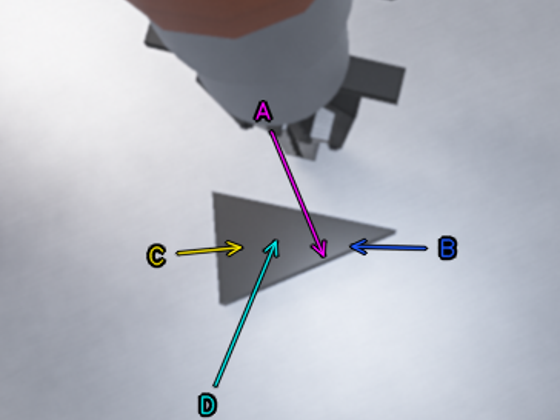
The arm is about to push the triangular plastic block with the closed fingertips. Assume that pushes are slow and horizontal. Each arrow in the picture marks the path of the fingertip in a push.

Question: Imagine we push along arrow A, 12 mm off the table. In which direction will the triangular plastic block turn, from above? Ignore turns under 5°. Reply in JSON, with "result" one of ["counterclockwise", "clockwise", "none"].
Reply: {"result": "clockwise"}
